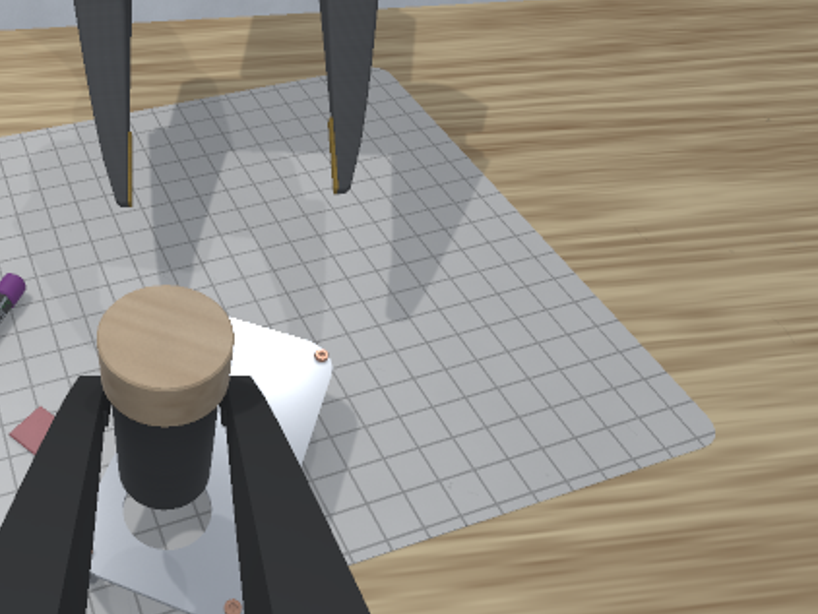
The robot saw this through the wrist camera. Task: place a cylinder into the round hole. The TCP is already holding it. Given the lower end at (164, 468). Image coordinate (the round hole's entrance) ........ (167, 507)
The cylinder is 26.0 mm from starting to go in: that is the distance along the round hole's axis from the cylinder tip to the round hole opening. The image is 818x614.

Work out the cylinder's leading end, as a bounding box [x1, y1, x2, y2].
[118, 429, 210, 509]
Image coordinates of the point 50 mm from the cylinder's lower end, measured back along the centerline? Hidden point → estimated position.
(165, 357)
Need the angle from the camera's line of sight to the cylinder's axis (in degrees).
29 deg
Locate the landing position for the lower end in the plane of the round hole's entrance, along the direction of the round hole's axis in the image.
(164, 508)
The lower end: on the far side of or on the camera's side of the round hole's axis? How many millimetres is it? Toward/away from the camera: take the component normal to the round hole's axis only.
camera's side, 0.3 mm
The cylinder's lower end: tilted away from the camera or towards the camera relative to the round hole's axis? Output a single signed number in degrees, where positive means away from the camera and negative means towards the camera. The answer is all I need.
0
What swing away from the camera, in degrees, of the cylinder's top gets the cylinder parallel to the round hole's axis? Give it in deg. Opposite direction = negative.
0
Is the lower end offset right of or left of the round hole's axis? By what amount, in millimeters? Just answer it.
left, 0.9 mm
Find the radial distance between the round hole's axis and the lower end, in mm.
1.0 mm
